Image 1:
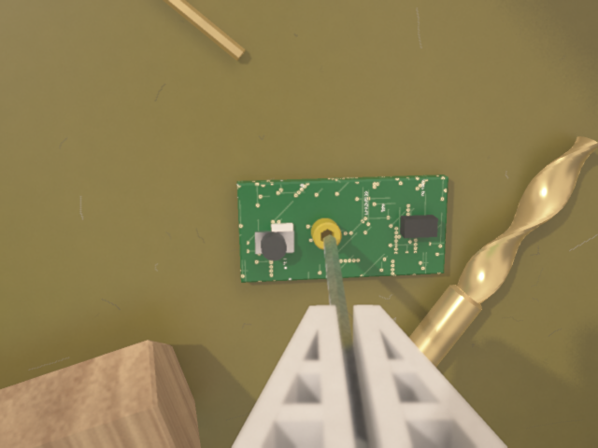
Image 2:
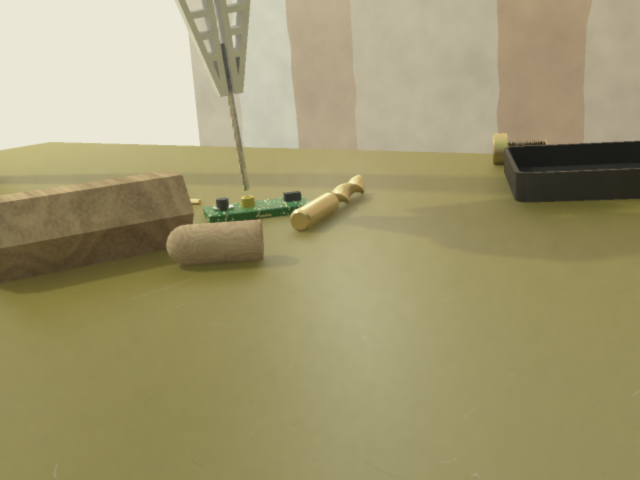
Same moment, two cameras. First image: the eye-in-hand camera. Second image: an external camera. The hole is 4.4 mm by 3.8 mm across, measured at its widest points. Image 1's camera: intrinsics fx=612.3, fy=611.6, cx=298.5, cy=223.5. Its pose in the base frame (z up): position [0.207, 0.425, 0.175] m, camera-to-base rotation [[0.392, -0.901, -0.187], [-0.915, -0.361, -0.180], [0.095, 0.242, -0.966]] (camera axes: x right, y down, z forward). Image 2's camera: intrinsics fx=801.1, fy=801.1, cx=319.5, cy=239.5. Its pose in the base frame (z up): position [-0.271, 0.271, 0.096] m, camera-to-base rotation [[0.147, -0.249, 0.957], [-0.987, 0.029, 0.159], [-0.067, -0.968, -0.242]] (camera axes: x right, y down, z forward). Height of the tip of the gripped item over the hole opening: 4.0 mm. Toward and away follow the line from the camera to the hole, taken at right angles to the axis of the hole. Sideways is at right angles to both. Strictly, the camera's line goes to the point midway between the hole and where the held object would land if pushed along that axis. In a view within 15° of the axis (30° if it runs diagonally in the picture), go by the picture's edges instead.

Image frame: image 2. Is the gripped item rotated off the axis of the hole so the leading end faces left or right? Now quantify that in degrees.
5 degrees right

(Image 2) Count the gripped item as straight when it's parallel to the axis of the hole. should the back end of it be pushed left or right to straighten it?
right

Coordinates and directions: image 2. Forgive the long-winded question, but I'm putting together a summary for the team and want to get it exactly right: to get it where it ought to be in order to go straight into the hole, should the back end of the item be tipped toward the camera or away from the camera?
Away
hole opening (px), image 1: (327, 236)
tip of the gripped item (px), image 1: (329, 240)
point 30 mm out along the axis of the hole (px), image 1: (345, 270)
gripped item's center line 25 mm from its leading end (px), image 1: (334, 278)
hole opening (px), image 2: (247, 196)
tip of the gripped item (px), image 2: (246, 190)
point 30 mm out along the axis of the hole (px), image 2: (242, 145)
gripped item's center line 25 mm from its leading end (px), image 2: (239, 148)
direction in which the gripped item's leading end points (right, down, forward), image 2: [0.13, 0.93, 0.35]
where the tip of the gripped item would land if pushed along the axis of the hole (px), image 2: (247, 196)
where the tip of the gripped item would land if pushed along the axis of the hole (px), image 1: (327, 237)
